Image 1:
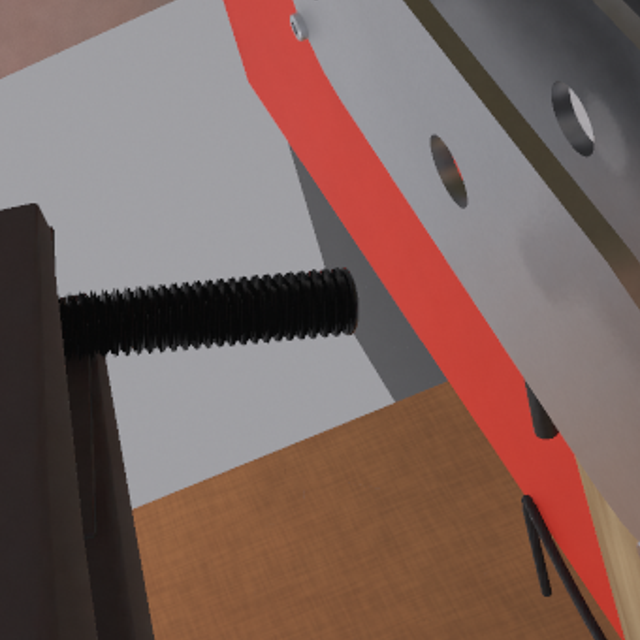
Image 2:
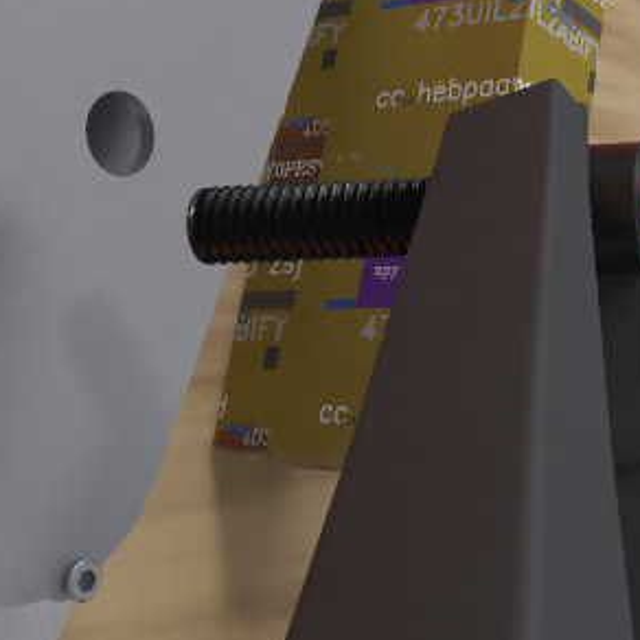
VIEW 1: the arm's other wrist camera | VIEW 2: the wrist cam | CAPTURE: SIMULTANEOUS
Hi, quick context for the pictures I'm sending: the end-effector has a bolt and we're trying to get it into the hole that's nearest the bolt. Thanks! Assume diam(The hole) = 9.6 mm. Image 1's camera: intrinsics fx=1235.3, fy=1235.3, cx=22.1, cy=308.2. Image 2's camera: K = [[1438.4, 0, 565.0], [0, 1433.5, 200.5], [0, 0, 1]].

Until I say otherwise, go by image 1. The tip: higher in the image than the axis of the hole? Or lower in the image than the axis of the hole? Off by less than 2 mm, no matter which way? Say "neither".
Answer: Lower

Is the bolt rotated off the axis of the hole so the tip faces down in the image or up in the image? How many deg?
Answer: Down, 17°

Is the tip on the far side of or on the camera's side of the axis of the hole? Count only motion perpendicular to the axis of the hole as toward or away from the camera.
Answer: Camera's side

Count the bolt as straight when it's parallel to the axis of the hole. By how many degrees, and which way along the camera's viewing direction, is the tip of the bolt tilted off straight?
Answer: 8° away from the camera

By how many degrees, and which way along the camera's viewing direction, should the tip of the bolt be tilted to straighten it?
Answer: 8° toward the camera
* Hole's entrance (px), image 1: [448, 171]
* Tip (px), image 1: [348, 300]
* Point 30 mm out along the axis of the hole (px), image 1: [211, 272]
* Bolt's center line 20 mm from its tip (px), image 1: [173, 317]
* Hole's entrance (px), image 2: [121, 133]
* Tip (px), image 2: [203, 226]
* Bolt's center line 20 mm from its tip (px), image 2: [392, 218]
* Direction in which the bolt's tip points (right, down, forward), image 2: [-0.97, 0.04, 0.22]
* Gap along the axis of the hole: 17.6 mm
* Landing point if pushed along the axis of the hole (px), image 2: [85, 232]
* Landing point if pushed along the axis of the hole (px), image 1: [497, 238]
